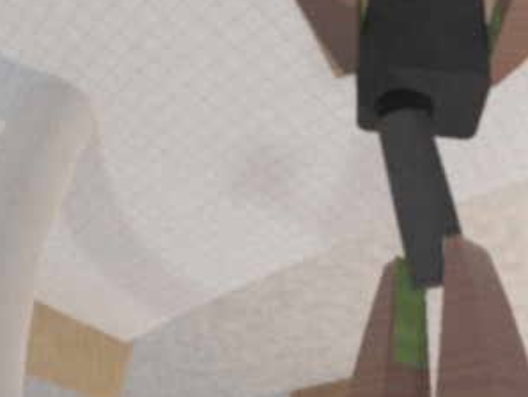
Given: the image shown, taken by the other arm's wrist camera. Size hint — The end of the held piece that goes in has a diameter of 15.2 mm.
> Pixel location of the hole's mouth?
(404, 108)
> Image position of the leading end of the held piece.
(401, 120)
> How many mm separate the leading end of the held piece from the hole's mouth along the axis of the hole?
3 mm
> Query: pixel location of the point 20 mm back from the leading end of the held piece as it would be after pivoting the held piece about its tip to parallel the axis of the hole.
(398, 180)
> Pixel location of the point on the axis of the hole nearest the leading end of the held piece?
(404, 116)
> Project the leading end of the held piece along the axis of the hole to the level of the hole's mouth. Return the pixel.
(402, 112)
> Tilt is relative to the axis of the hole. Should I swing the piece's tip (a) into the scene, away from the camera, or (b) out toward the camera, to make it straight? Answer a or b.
a
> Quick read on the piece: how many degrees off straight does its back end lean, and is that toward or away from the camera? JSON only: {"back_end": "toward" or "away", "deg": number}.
{"back_end": "away", "deg": 17}
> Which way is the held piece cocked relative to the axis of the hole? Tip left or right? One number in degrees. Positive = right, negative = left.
-16
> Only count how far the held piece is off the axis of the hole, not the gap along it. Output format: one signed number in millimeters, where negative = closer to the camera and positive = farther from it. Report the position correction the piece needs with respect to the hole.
-2
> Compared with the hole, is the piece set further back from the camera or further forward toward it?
Further back
